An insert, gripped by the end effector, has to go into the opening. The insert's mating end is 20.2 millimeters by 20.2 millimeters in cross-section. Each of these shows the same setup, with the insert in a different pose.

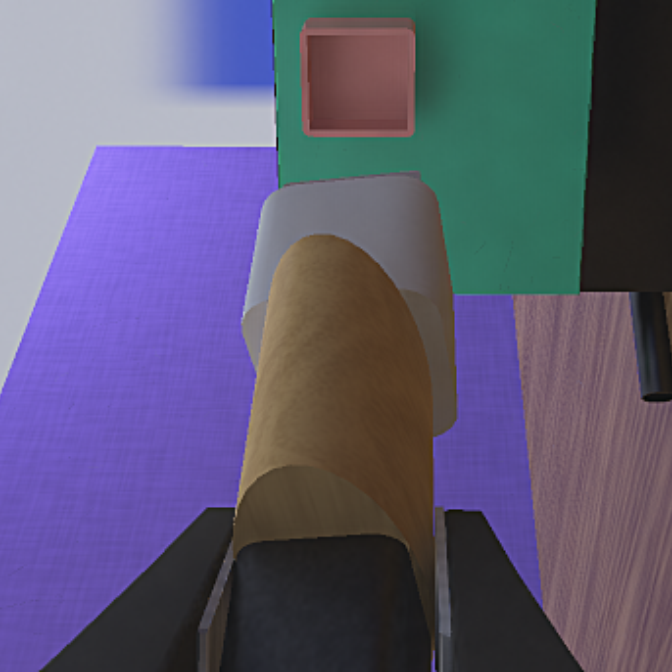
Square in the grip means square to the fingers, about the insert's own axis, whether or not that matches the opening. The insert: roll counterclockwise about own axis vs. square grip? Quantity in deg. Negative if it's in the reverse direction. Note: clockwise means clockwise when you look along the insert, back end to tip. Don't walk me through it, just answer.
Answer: +8
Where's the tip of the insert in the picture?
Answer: (362, 223)
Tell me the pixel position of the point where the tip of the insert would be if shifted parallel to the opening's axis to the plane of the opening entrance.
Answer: (377, 95)

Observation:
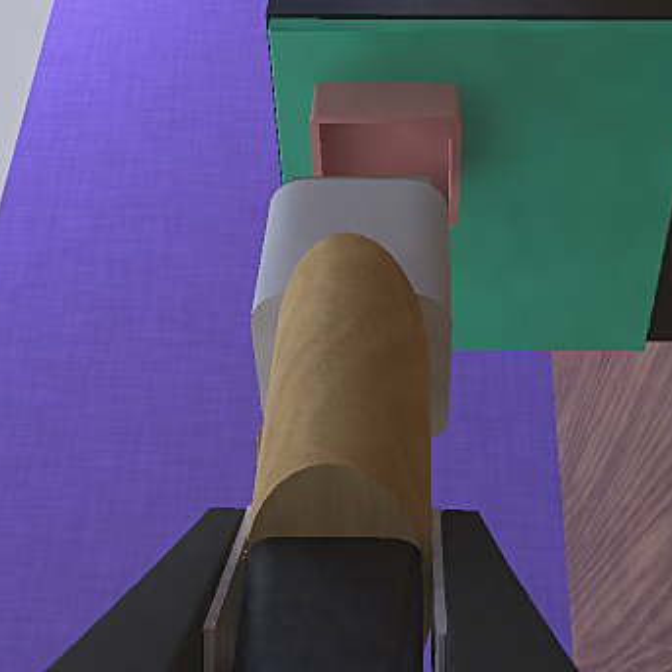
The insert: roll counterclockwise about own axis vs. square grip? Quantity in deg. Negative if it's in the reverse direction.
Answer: 0
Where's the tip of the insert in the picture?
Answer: (363, 223)
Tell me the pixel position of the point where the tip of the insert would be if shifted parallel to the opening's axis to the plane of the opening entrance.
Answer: (366, 172)

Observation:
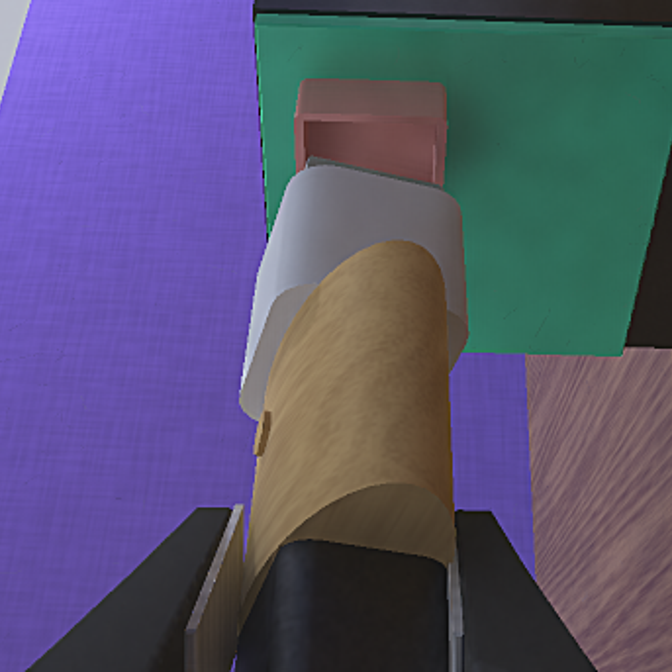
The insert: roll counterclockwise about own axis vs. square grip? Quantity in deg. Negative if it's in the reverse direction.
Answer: -17
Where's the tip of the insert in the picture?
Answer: (358, 214)
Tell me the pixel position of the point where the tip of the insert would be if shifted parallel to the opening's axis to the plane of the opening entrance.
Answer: (361, 166)
